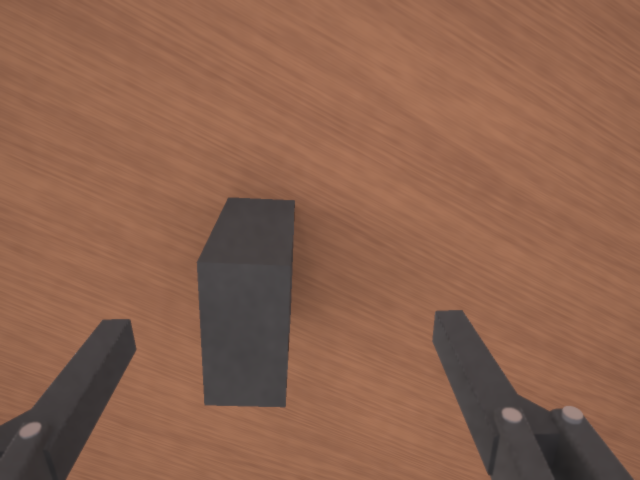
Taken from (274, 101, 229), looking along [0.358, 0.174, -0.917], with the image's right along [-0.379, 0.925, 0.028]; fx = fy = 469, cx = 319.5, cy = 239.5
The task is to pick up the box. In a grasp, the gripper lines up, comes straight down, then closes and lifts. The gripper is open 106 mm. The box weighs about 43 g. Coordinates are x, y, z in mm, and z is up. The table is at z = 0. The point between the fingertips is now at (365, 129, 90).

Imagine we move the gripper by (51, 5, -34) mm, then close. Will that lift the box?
Yes.
